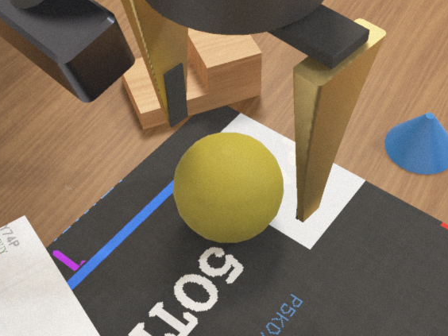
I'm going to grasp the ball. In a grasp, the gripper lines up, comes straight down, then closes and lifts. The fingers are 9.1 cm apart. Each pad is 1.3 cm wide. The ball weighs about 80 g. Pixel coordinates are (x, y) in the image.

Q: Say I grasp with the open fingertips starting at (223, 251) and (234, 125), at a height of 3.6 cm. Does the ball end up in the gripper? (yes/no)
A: yes
